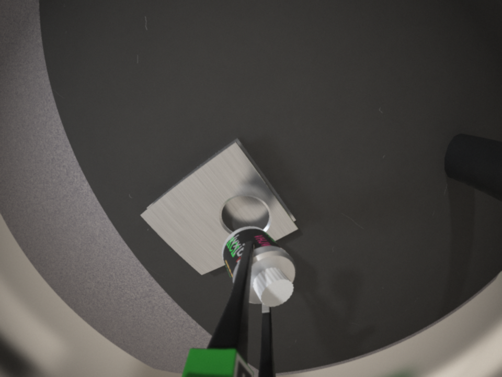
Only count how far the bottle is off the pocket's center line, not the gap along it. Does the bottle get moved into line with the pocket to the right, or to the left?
left
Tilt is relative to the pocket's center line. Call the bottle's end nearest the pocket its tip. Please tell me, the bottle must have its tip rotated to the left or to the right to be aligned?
To the right.
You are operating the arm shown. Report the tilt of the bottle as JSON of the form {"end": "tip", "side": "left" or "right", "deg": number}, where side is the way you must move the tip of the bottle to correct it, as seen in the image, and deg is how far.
{"end": "tip", "side": "right", "deg": 20}
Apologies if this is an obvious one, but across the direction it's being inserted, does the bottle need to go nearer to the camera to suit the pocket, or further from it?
nearer
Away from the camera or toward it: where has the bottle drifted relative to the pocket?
Away from it
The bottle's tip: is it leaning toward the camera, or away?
away
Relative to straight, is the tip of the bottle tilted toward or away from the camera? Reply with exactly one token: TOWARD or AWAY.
AWAY
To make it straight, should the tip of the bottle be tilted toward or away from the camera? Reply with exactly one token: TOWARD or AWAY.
TOWARD
